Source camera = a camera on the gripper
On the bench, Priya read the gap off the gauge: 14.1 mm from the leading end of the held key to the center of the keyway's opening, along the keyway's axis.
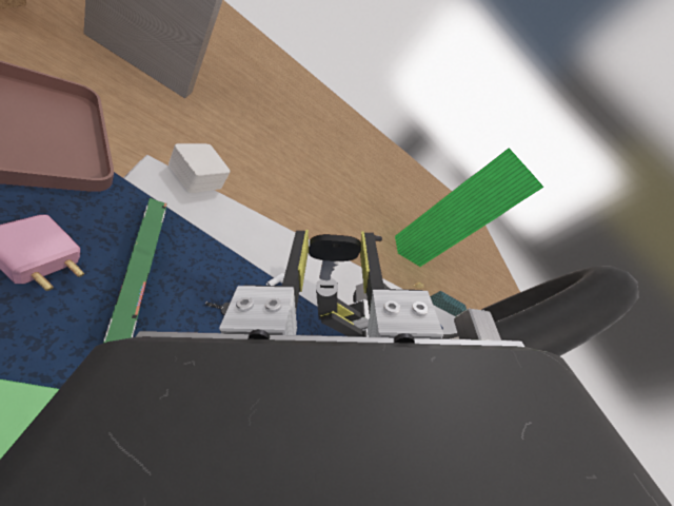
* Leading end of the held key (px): (325, 279)
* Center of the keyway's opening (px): (327, 286)
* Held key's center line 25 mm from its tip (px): (329, 264)
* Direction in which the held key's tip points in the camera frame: [-0.12, 0.40, 0.91]
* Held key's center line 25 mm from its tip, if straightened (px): (324, 251)
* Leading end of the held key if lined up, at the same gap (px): (326, 273)
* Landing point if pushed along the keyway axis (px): (326, 291)
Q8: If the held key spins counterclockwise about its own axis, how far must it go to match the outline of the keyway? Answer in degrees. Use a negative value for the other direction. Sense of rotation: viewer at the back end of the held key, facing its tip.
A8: -0.8
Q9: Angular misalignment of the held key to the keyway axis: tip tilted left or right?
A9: Left
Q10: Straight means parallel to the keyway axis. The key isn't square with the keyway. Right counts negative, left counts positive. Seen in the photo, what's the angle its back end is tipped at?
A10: -5.6°
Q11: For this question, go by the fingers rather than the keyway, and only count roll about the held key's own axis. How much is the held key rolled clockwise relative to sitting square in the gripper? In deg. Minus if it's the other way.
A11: 0.1
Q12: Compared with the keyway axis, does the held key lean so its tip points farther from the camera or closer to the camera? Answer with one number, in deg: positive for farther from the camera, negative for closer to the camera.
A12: 18.2
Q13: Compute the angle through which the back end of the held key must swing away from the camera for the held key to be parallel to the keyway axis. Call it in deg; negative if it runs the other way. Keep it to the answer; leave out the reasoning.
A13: 18.2
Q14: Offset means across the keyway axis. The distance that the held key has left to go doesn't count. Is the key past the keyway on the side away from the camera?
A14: No
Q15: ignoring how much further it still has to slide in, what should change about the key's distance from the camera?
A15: make it farther
